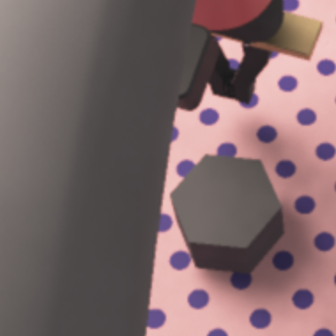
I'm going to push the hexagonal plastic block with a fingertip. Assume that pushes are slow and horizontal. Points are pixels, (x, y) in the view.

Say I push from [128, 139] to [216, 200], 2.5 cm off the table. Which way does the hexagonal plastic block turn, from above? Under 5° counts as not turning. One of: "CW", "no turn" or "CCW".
no turn
